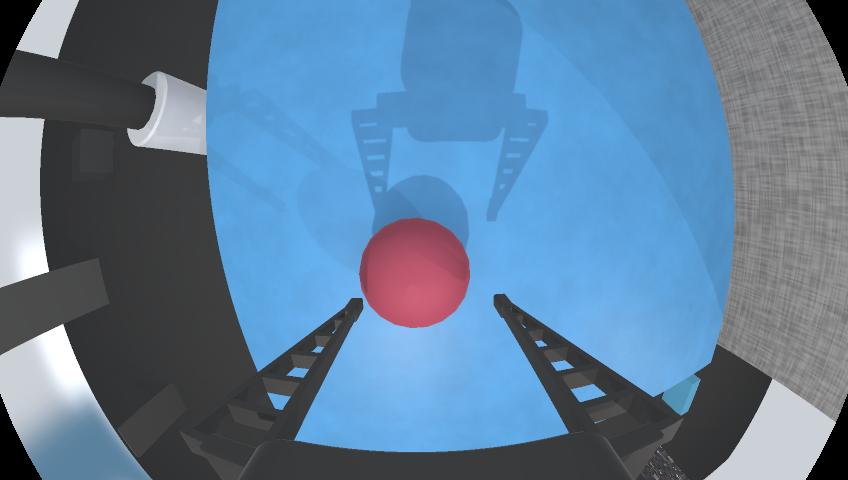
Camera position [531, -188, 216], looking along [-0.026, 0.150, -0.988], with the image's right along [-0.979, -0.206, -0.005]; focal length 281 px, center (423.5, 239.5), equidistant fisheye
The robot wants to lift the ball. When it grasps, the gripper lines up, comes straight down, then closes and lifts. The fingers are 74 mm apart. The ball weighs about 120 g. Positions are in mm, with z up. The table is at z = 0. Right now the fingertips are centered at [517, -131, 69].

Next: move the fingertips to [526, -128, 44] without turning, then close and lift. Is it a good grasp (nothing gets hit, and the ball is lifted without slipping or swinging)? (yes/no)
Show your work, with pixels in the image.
Open fingertips: [358, 291] and [471, 288]
Their height above the table: 44 mm
Way in: clear.
The fingers overlap it by 28 mm from their tips.
Width at the pads: 68 mm
Once gripped, the pads press on it about 15° from head-on.
Weight: about 120 g
Center of mass: [414, 272], 10 mm horizontally from the middle of where it's gripped
The pads can hold that.
Answer: yes
